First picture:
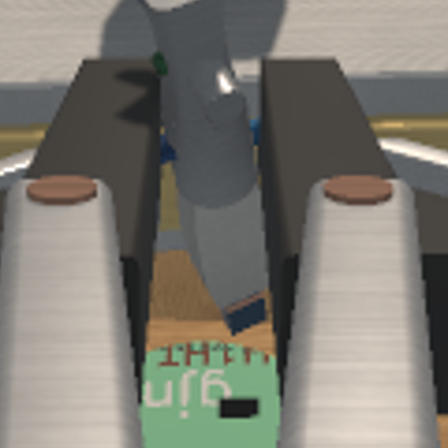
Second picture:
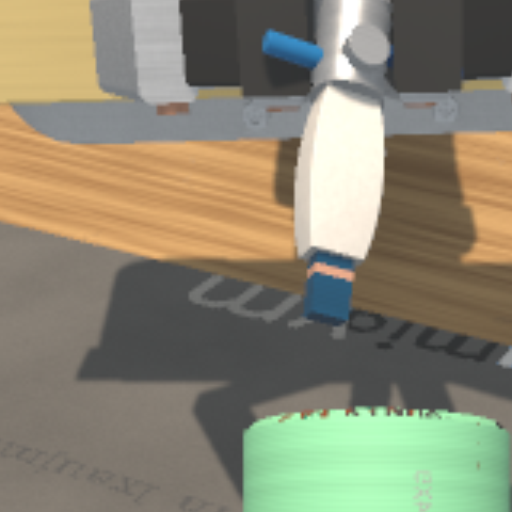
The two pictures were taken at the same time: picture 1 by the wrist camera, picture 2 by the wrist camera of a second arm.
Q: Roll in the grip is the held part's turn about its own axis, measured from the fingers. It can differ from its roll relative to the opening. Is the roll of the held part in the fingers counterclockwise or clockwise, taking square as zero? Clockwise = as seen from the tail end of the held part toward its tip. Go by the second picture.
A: Counterclockwise

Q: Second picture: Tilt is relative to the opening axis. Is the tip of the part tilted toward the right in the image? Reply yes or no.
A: no

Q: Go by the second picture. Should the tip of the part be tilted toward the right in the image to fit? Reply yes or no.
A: yes

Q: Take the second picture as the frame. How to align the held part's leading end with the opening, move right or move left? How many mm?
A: 1.1 mm right

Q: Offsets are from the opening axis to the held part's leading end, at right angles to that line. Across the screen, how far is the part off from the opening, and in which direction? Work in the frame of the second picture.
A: 1.1 mm to the left

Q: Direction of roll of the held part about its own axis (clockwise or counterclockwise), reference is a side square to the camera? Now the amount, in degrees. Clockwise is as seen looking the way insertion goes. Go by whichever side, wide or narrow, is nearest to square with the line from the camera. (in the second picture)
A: Can't tell exactly from this view: probably between 12° clockwise and 25° counterclockwise. A closer look or another angle would help.

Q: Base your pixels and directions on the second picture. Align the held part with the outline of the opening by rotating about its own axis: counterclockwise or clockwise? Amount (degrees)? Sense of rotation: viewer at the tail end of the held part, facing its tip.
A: Hard to tell from this view: probably between 29° clockwise and 0°. I'd look again from closer, or from another side.

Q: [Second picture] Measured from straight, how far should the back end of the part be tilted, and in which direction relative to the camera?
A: 9°, toward the camera

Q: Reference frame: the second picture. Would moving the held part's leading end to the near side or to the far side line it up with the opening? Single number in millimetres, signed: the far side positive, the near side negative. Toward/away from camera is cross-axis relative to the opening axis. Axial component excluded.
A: 3.2

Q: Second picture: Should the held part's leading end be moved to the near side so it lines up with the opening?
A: No
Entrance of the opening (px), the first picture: (239, 407)
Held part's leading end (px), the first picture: (245, 320)
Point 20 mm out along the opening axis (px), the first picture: (233, 277)
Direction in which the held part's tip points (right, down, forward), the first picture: [0.12, 0.67, 0.74]
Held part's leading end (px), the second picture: (325, 319)
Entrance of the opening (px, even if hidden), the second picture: (336, 423)
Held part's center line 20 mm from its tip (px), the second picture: (343, 140)
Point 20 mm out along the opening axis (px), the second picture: (336, 233)
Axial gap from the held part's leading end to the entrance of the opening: 10.2 mm
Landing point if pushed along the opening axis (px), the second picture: (325, 418)
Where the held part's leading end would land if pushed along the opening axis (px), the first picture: (247, 383)

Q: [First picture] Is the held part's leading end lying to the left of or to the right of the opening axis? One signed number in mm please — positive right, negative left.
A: 1.1

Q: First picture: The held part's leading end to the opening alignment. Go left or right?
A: Left

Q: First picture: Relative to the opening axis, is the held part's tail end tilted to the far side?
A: No

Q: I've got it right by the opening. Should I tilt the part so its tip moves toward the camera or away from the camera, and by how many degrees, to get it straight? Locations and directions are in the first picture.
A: Tip toward the camera, 9°
